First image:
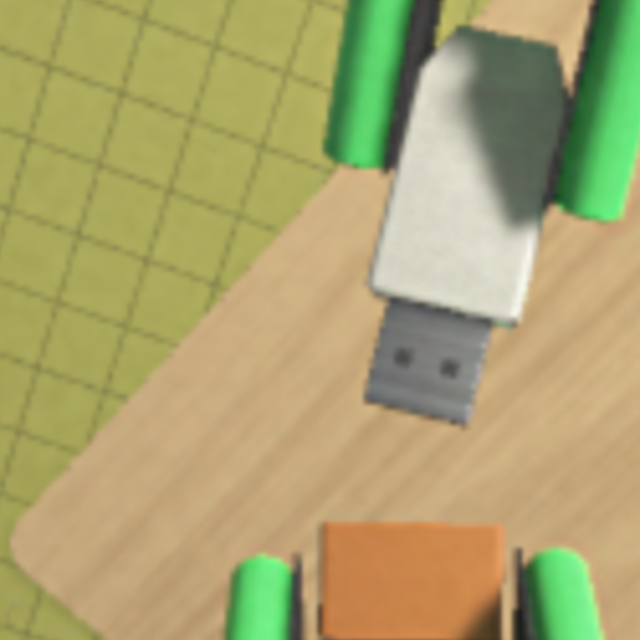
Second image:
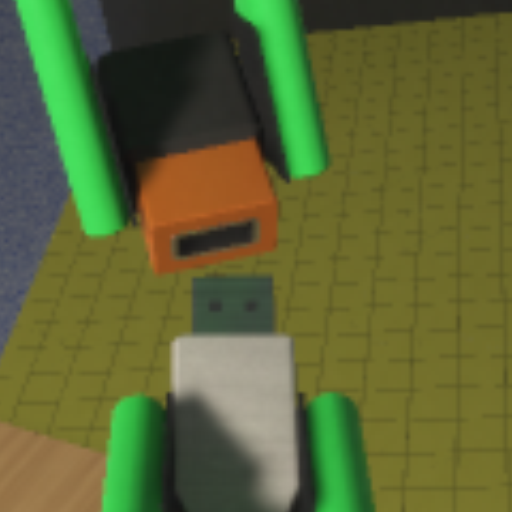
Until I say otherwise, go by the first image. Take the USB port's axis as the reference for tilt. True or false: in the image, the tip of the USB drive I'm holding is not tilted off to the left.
False

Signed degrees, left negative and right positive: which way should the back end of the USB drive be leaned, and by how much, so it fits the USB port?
-13°

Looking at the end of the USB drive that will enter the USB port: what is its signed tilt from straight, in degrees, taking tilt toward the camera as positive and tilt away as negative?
-3°

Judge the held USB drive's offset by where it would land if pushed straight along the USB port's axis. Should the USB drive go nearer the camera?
No
